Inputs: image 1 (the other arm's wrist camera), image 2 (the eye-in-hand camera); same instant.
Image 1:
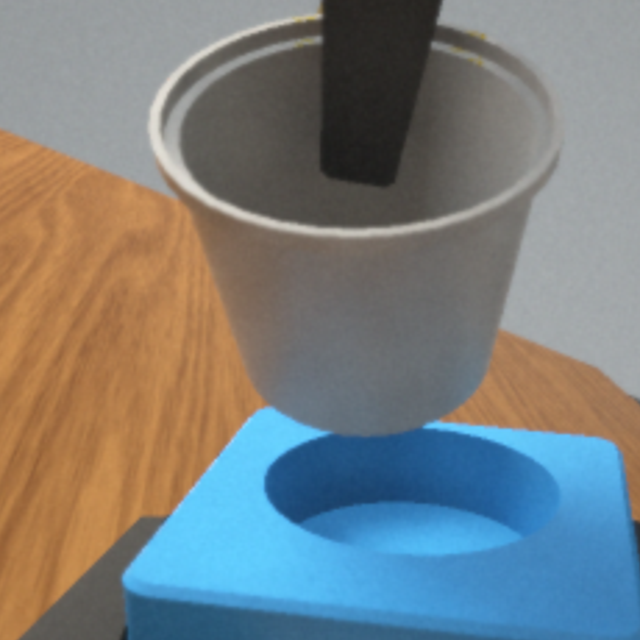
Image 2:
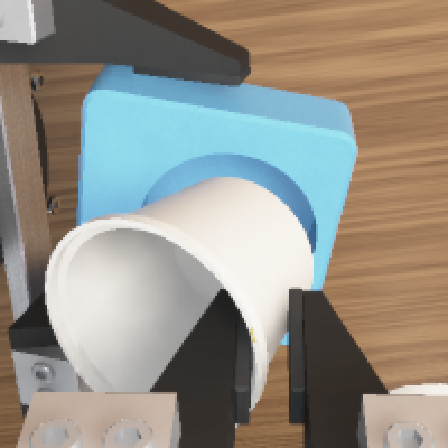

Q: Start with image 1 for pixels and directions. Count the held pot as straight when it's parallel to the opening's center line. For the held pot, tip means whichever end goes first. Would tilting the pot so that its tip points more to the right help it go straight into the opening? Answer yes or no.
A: no

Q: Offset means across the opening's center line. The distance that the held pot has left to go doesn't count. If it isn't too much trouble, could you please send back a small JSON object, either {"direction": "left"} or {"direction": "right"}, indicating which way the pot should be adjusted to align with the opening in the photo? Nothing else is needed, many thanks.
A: {"direction": "right"}

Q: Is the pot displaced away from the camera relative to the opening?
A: Yes

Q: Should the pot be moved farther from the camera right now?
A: No

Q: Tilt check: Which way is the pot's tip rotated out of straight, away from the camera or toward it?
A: The tip is rotated 26° away from the camera.

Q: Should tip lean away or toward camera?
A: toward

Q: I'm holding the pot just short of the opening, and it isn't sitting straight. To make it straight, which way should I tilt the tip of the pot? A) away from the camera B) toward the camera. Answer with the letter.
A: B
